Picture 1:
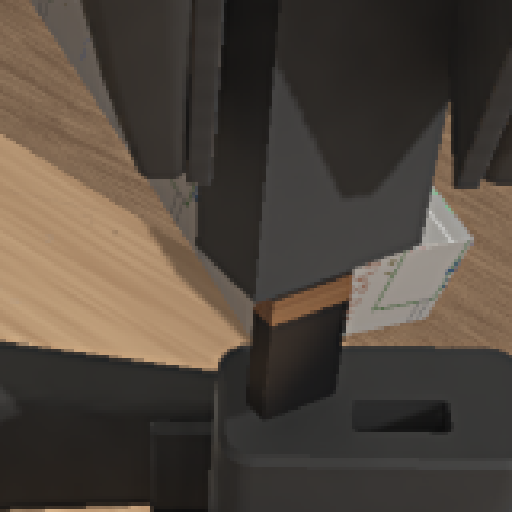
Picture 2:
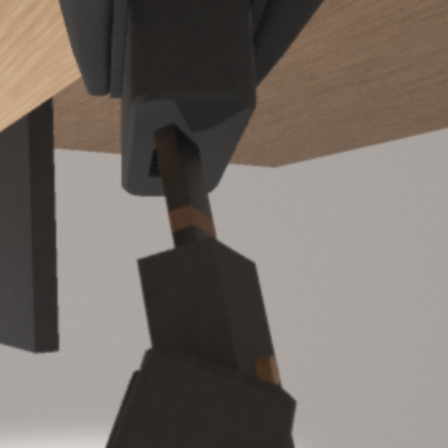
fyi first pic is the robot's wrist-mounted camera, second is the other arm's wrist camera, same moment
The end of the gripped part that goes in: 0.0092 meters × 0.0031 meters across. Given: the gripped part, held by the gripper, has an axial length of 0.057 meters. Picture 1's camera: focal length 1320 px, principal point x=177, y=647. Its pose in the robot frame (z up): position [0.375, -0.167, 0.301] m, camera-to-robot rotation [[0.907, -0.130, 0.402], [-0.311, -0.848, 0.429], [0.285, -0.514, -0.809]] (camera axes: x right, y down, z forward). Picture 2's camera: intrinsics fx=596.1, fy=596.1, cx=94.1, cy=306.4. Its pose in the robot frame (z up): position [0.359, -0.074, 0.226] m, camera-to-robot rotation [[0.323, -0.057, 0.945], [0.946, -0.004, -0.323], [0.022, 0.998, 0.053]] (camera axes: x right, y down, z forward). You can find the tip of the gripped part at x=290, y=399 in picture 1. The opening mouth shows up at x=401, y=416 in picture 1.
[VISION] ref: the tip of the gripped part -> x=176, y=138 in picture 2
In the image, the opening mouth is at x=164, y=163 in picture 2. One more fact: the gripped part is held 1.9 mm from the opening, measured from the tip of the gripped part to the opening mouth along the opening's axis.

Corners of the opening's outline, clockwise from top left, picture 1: x=349, y=399, x=449, y=400, x=453, y=433, x=352, y=431
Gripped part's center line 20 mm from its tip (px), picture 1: x=310, y=228
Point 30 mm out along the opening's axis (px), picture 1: x=458, y=180
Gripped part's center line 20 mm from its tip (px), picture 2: x=202, y=274
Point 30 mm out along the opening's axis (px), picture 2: x=169, y=348
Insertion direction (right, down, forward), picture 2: [0.00, -0.98, 0.22]
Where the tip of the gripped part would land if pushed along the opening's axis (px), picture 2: x=175, y=126
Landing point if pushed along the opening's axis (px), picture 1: x=289, y=412
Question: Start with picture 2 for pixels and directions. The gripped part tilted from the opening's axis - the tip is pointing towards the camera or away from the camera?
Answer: Towards
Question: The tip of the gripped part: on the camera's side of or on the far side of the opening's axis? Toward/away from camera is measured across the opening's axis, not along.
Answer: Camera's side
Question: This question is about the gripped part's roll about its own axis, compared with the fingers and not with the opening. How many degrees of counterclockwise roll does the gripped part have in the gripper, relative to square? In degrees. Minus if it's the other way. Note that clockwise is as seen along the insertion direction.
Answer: 31
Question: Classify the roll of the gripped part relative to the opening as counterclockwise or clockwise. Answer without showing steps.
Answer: Counterclockwise
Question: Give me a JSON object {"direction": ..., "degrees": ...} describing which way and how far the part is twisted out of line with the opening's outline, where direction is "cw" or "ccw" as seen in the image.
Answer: {"direction": "ccw", "degrees": 31}
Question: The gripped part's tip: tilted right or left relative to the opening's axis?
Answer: Left
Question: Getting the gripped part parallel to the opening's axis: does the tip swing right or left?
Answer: Right
